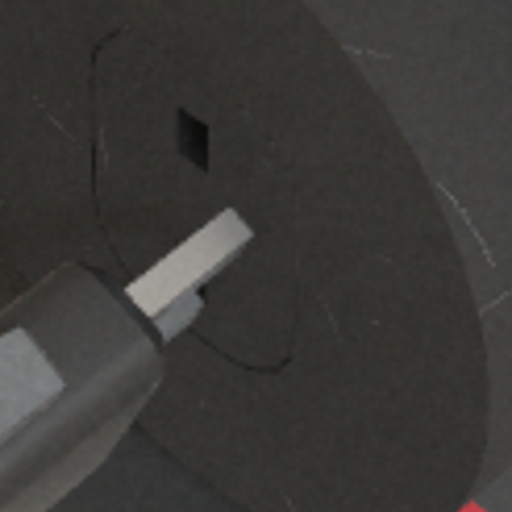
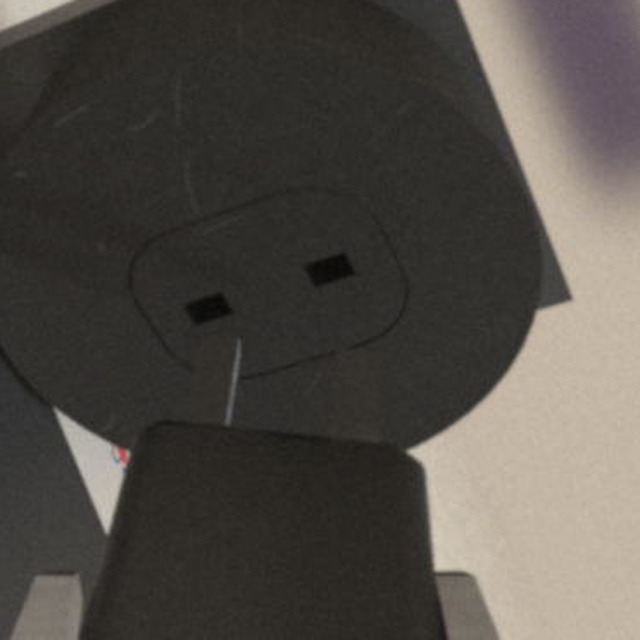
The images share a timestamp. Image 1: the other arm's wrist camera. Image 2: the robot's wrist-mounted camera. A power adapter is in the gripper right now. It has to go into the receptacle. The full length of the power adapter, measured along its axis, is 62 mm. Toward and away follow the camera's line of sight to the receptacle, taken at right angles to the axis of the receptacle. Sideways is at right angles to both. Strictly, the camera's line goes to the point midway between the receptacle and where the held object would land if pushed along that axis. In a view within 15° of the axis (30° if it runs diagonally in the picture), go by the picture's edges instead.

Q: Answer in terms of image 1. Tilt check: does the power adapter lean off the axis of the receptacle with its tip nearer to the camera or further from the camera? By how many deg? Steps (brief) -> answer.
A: If it were straight, the power adapter would be seen about 61° from end-on
It's seen about 65° from end-on
Its rear end leans 65 - 61 = 4° further from the camera, so its tip points nearer to the camera
=> Nearer, 4°
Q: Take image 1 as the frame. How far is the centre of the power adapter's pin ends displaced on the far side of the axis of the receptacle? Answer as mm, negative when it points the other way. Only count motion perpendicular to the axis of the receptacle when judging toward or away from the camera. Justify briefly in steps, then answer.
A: Image 1: tip at (212, 264), receptacle at (191, 207)
Image 2: tip at (287, 348), receptacle at (267, 290)
Let g be the gap along the axis, d the offset away from image 1's camera, and s the offset downward in image 1
s ≈ 6.9 mm
In image 1 it looks 1.8 mm out along the axis: 0.87 g + 0.49 d - 0.01 s = 1.8
In image 2 it looks 3.5 mm across the axis (right is positive): -0.99 d - 0.16 s = 3.5
Solving: g = 4.8 mm, d = -4.7 mm
=> -4.7
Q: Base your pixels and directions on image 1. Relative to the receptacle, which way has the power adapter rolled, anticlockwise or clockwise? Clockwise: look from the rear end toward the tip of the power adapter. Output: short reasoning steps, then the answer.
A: Across its tip, its midline runs from (200, 252) to (223, 277)
Matched to the receptacle, that would run from (199, 255) to (224, 273)
So it's rolled about 25° clockwise
=> Clockwise
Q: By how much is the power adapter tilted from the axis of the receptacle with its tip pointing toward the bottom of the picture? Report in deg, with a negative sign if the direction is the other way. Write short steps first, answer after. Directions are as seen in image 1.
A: Tip at (212, 264)
20 mm back along its center line: (83, 368)
If it were straight, that would be at (81, 357)
The difference has a component of 10.5 px toward the bottom of the picture
At about 9.05 px/mm, that's 10.5 / 9.05 = 1.2 mm
Its rear end leans asin(1.2 / 20) = 3° that way, so its tip points toward the top of the picture
=> -3
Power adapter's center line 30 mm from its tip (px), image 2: (269, 552)
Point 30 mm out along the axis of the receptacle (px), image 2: (263, 469)
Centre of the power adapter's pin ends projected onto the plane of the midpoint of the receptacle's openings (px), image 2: (287, 324)
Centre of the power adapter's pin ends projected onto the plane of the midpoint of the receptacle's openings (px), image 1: (241, 244)
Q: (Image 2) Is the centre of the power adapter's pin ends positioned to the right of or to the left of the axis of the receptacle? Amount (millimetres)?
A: Right, 3.4 mm
